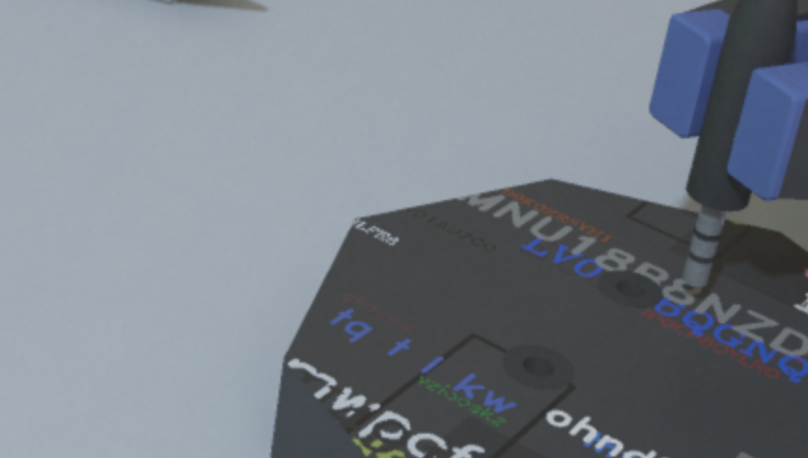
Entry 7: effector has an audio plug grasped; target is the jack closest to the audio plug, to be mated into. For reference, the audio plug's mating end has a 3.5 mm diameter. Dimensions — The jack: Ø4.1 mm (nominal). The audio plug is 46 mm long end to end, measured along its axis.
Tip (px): (693, 282)
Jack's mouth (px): (630, 288)
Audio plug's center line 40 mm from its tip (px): (764, 17)
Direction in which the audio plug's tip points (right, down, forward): [-0.15, 0.89, 0.43]
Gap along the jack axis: 3.8 mm
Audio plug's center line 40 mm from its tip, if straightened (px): (764, 17)
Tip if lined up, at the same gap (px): (636, 265)

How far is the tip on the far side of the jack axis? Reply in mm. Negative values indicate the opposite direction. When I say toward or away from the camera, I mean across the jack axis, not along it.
-0.4

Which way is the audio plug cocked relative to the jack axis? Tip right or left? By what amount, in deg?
0°

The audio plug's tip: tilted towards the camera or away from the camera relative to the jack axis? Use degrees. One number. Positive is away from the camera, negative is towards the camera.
0
